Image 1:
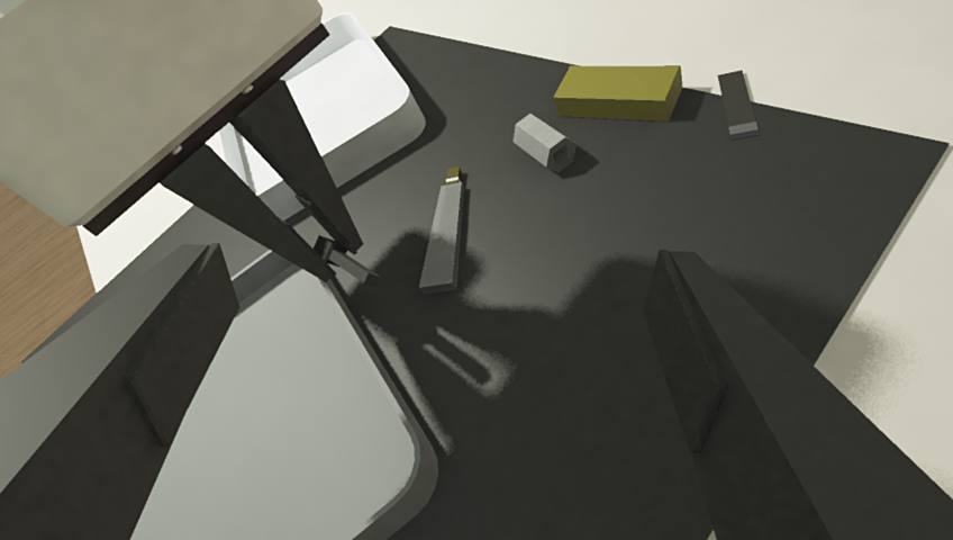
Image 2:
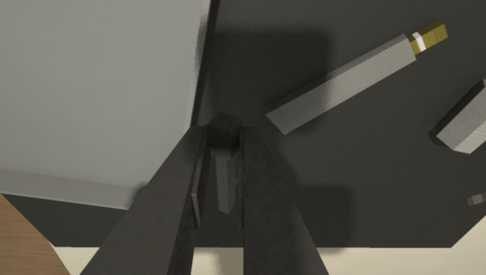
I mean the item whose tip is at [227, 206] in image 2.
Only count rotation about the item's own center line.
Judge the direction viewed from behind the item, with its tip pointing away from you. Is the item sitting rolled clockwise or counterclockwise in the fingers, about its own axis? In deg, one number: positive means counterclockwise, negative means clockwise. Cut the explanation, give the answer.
-24
